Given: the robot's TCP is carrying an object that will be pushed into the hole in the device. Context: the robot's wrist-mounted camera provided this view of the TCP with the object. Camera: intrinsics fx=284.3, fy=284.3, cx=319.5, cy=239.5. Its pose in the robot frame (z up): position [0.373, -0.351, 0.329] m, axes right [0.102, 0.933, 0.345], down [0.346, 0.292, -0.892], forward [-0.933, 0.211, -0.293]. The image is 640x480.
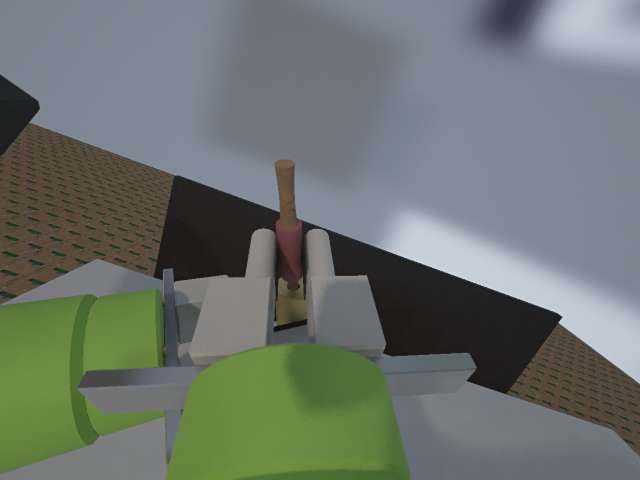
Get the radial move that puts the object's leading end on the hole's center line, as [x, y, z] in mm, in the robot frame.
[-2.2, 0.1, 0.4]
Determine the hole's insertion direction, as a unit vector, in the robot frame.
[-0.17, 0.32, -0.93]
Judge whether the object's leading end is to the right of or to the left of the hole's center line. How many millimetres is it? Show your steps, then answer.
Tip at [293, 288], hole at [293, 286]
Gap along the axis ≈ 0.5 mm
Pushed straight in, it lands at [293, 288]
Its miss has a component of 0.3 px to the left
Scale that way ≈ 1.73 px/mm
Offset = 0.3 / 1.73 = 0.2 mm
Final answer: Left, 0.2 mm
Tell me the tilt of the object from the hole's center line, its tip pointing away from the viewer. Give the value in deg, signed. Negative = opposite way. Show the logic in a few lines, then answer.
If it were straight, the object would be seen about 51° from end-on
It's seen about 40° from end-on
Its tail end leans 51 - 40 = 11° toward the viewer, so its tip points away from the viewer
Final answer: 11
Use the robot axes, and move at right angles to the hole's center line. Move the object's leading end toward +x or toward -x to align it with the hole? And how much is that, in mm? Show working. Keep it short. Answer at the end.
Move to the right ≈ 0.2 mm, along [0.01, 0.95, 0.32]
Move away from the viewer ≈ 2.2 mm, along [-0.99, -0.04, 0.16]
x: 0.2 × 0.01 + 2.2 × -0.99 = -2.2 mm
Final answer: -x, 2.2 mm
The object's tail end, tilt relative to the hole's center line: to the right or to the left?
Left
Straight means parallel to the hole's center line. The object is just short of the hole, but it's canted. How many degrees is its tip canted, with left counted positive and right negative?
-2°
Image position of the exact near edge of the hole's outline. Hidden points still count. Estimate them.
[293, 290]
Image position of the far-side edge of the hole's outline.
[293, 282]
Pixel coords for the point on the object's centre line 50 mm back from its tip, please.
[288, 217]
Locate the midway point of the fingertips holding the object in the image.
[290, 244]
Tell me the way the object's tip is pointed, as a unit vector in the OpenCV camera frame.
[-0.02, 0.76, 0.65]
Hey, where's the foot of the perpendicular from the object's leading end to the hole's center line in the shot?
[293, 285]
